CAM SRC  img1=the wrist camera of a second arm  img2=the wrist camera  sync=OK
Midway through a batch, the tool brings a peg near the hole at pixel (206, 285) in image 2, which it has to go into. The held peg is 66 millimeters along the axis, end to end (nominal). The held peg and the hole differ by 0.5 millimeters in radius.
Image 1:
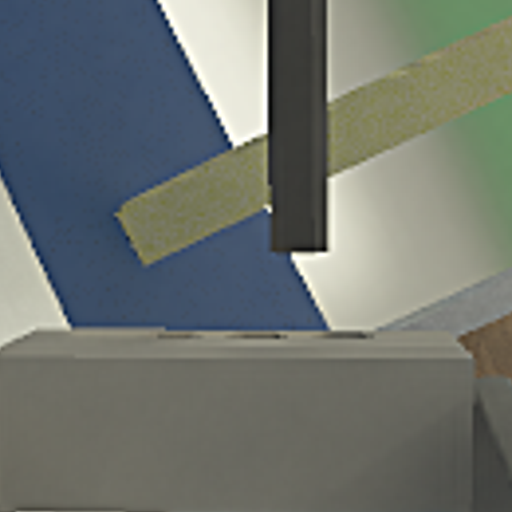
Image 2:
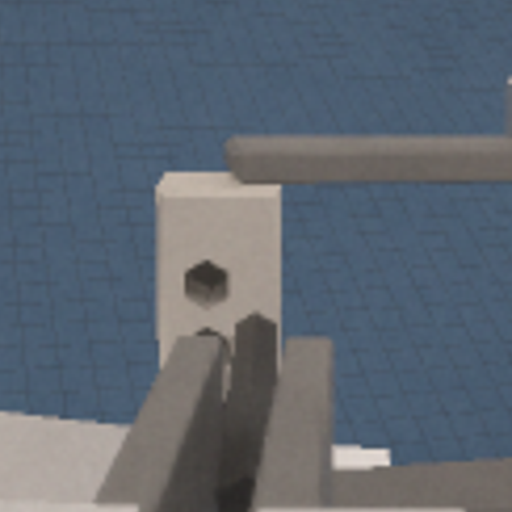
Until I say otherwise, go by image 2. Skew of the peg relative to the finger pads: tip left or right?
Left
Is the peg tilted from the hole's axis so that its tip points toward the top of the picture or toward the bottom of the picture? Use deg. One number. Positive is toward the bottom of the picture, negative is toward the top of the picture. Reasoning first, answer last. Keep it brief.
Tip at [255, 334]
50 mm back along its center line: [250, 451]
If it were straight, that would be at [248, 446]
The difference has a component of 4.5 px toward the bottom of the picture
At about 8.13 px/mm, that's 4.5 / 8.13 = 0.6 mm
Its back end leans asin(0.6 / 50) = 1° that way, so its tip points toward the top of the picture
Final answer: -1
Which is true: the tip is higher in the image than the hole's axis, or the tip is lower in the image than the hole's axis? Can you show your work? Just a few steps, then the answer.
Tip at [255, 334], hole at [206, 285]
Gap along the axis ≈ 11.1 mm
Pushed straight in, it lands at [257, 316]
Its miss has a component of 32.4 px toward the bottom of the picture
Scale that way ≈ 6.03 px/mm
Offset = 32.4 / 6.03 = 5.4 mm
Final answer: Lower
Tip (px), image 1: [299, 252]
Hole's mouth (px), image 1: [341, 336]
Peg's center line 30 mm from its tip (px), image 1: [296, 5]
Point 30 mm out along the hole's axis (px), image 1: [342, 101]
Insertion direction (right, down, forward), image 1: [0.00, 1.00, 0.06]
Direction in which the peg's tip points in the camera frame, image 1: [0.01, 1.00, 0.07]
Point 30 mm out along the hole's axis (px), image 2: [194, 333]
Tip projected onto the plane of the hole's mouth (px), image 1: [299, 343]
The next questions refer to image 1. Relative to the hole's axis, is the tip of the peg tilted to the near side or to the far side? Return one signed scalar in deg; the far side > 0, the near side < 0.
0
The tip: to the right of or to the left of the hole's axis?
Left
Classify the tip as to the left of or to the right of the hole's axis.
Left
